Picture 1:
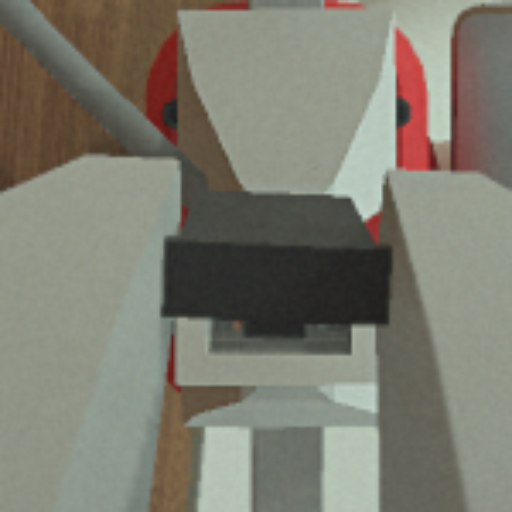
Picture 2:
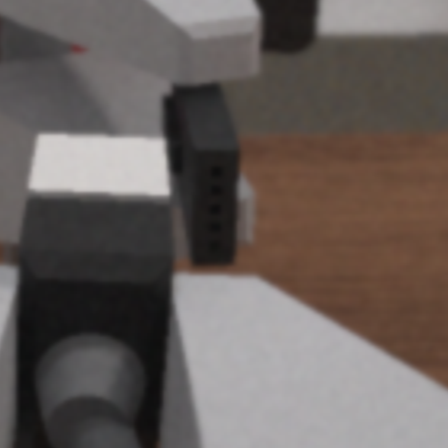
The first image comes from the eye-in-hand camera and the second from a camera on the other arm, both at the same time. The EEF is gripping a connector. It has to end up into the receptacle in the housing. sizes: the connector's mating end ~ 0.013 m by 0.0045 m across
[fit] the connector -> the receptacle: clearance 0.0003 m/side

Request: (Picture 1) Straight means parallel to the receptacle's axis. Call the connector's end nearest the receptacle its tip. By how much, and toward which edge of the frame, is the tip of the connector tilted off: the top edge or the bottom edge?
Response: 1.5° toward the top edge
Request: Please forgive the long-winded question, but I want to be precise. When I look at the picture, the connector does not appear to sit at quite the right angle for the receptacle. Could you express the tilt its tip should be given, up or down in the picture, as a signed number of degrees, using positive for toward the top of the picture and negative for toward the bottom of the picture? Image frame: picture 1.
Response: -1.5°
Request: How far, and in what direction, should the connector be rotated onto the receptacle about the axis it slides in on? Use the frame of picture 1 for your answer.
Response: 3.1 degrees counterclockwise
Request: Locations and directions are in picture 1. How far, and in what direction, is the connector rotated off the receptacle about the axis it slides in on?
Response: 3.1 degrees clockwise
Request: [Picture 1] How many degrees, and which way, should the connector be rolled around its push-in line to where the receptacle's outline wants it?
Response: 3.1° counterclockwise.
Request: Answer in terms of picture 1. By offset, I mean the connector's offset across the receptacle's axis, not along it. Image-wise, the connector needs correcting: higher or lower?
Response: Lower
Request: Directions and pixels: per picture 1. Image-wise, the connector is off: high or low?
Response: High
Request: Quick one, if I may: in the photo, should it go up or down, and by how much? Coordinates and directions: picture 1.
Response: Down, 11 mm
